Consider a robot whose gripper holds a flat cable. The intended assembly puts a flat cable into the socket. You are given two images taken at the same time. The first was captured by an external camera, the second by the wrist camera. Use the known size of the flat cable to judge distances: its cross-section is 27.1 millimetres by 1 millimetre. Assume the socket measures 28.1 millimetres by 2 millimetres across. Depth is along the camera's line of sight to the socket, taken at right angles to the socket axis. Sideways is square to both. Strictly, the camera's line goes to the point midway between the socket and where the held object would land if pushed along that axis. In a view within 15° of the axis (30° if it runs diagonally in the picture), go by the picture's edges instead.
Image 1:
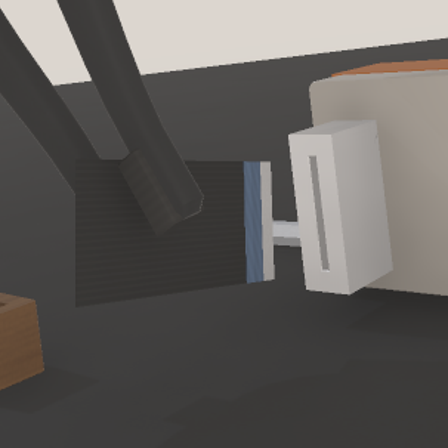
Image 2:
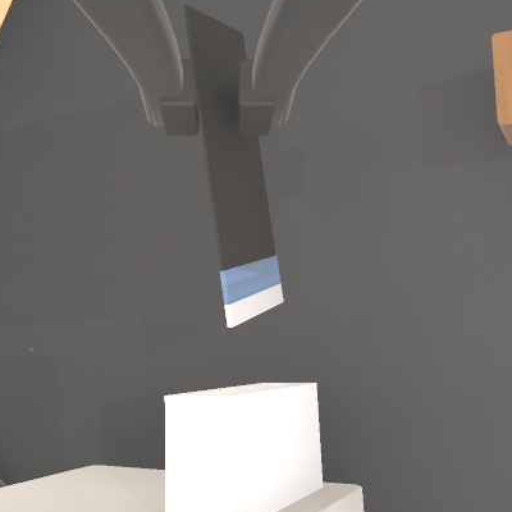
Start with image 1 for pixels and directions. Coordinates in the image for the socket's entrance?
(318, 213)
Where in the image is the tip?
(270, 220)
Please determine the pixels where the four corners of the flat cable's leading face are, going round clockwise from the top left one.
(267, 162), (270, 162), (274, 278), (271, 278)
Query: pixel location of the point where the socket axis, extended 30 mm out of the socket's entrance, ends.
(240, 247)
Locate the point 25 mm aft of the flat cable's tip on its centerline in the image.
(199, 224)
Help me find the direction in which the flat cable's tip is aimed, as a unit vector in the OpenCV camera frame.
[0.61, 0.11, 0.79]
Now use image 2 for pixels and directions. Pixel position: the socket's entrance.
(248, 388)
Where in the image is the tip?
(258, 313)
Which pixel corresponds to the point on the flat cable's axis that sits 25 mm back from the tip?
(239, 187)
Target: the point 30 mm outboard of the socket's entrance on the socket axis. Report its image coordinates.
(243, 236)
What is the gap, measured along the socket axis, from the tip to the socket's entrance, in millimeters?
14
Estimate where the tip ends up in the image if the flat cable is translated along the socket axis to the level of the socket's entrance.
(261, 389)
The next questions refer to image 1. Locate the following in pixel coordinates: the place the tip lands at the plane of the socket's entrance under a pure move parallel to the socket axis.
(305, 205)
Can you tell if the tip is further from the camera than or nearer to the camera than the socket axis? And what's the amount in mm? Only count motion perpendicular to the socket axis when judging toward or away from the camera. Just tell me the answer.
3 mm further
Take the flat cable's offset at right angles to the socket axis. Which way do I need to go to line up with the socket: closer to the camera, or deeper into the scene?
Closer to the camera.
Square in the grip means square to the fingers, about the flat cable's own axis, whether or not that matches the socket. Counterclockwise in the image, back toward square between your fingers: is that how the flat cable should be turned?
Yes
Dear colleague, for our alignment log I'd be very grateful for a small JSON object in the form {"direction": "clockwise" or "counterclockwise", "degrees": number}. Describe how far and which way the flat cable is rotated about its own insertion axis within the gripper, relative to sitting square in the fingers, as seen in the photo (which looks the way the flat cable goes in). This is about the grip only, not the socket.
{"direction": "clockwise", "degrees": 25.4}
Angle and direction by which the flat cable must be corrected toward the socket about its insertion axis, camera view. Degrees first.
3.3° clockwise
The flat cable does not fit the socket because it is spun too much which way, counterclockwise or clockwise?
counterclockwise
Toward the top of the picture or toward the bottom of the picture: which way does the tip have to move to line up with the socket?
down
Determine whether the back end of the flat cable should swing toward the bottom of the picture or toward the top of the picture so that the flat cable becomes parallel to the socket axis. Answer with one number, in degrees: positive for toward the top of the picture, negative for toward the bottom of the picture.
-11.1
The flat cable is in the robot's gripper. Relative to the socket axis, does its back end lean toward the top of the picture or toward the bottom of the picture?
up
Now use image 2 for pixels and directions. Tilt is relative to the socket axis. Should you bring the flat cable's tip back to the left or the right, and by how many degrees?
The left, 6.1°
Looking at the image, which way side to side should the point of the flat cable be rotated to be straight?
Left
